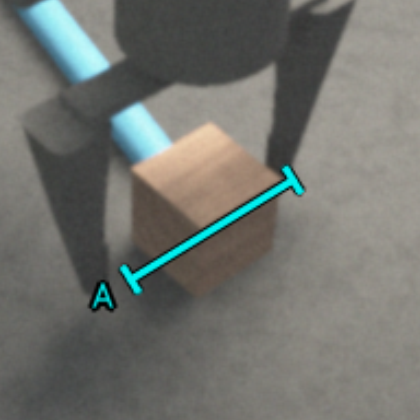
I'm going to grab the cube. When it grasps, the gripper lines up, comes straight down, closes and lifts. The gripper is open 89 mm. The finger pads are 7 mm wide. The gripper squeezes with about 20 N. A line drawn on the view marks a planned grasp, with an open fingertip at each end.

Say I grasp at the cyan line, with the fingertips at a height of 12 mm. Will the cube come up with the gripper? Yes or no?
Yes
